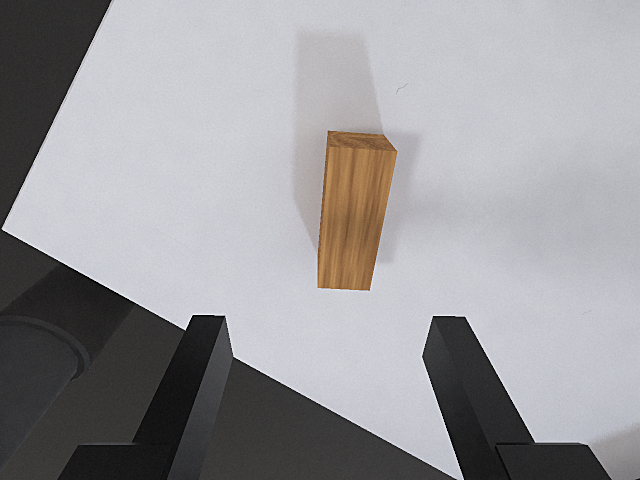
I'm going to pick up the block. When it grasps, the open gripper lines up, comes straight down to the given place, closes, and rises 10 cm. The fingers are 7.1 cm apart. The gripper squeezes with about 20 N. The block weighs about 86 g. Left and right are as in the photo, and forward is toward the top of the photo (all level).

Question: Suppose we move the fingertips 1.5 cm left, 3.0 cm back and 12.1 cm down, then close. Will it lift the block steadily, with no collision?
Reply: No.
